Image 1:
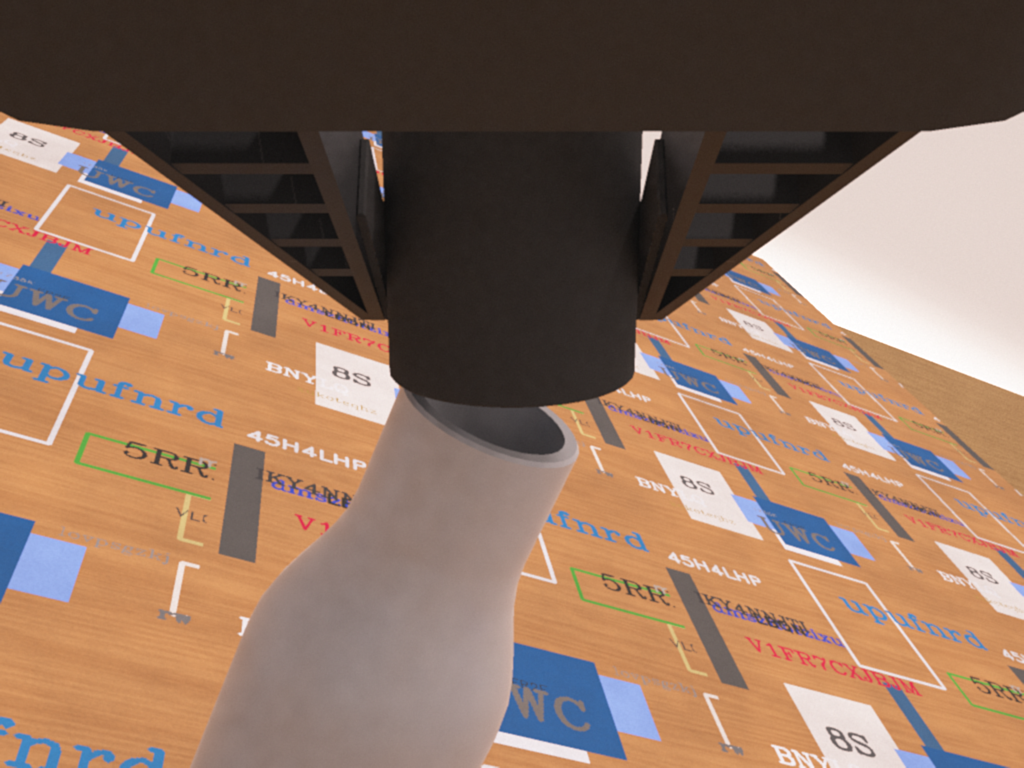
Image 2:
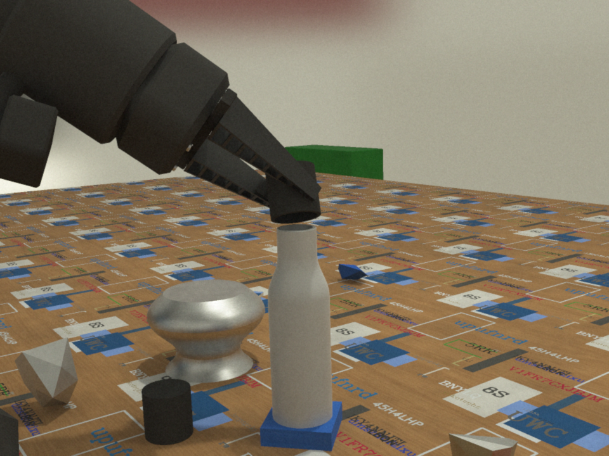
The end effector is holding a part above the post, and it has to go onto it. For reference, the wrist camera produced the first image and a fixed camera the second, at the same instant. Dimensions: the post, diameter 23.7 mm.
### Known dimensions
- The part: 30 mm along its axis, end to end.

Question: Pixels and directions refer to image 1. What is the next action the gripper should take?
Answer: Swing the part's back end 23 degrees right, pivoting on its bottom. Then slide it straight on.
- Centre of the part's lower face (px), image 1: [512, 370]
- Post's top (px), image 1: [493, 411]
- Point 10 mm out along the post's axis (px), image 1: [525, 341]
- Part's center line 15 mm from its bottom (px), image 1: [512, 249]
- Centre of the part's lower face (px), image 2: [296, 217]
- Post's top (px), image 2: [296, 227]
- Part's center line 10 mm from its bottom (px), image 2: [293, 201]
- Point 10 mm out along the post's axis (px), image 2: [295, 210]
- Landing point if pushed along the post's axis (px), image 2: [296, 227]
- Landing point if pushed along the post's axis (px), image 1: [493, 411]
